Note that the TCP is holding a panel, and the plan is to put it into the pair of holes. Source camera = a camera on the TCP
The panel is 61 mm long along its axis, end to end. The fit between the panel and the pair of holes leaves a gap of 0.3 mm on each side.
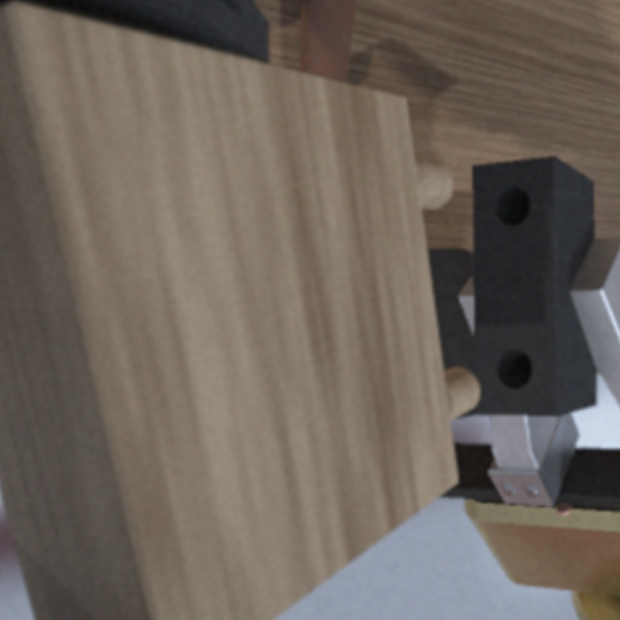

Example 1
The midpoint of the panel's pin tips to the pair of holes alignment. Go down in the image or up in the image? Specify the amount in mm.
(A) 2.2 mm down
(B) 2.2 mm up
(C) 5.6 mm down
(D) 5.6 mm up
B

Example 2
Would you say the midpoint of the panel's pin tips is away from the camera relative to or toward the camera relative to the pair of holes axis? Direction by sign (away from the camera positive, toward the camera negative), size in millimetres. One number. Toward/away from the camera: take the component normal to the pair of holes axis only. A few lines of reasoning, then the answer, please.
Leading end at x=448, y=288, pair of holes at x=513, y=287
Gap along the axis ≈ 29.2 mm
Pushed straight in, it lands at x=526, y=299
Its miss has a component of 14.7 px toward the camera
Scale that way ≈ 4.03 px/mm
Offset = 14.7 / 4.03 = 3.6 mm
Final answer: -3.6

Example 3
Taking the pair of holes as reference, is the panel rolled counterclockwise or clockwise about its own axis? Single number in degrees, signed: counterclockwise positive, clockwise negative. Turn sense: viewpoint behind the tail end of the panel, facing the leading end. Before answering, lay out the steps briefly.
Across its leading end, its midline runs from x=431, y=159 to x=464, y=409
Matched to the pair of holes, that would run from x=431, y=159 to x=464, y=409
So it's rolled about 0°
Final answer: 0

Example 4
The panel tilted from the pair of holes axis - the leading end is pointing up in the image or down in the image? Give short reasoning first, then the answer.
Leading end at x=448, y=288
50 mm back along its center line: x=157, y=353
If it were straight, that would be at x=148, y=249
The difference has a component of 102.1 px down in the image
At about 10.02 px/mm, that's 102.1 / 10.02 = 10.2 mm
Its tail end leans asin(10.2 / 50) = 12° that way, so its leading end points up in the image
Final answer: Up
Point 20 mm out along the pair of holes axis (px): x=462, y=278
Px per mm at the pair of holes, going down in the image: 4.5
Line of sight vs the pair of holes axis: 29°
